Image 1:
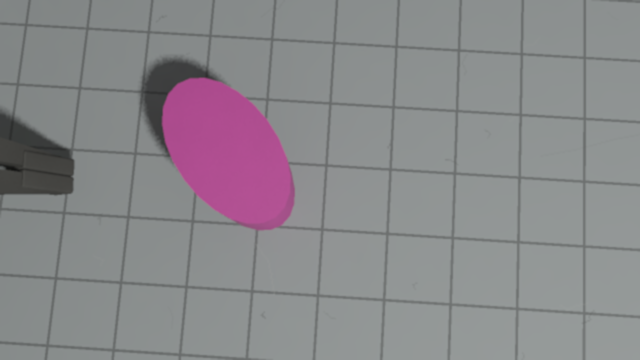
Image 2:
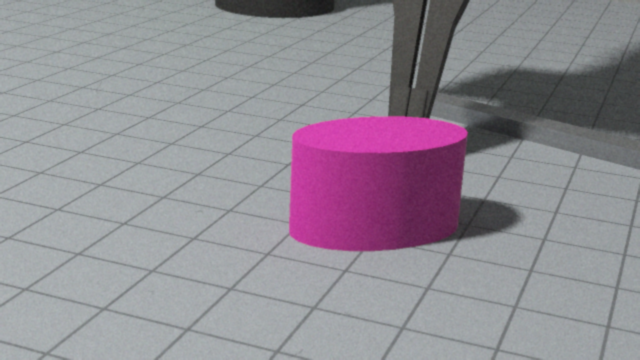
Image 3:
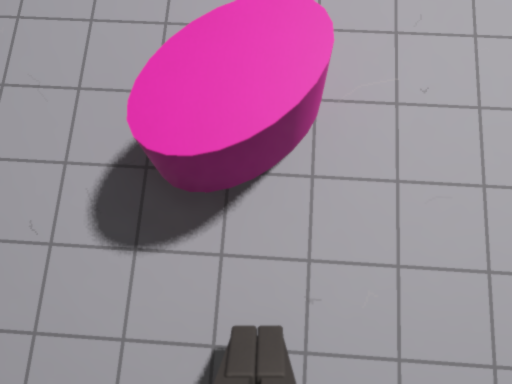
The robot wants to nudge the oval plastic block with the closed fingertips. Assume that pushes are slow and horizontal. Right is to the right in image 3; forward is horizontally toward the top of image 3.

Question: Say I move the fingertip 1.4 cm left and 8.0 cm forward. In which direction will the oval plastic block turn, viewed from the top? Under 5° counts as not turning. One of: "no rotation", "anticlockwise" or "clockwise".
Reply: clockwise

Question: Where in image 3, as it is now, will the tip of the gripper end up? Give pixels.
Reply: (216, 90)

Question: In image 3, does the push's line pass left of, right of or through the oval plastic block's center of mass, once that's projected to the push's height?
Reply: Left of it

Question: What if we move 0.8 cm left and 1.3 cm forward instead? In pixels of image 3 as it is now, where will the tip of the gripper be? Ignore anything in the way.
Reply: (230, 299)

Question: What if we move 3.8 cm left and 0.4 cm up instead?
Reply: (123, 343)
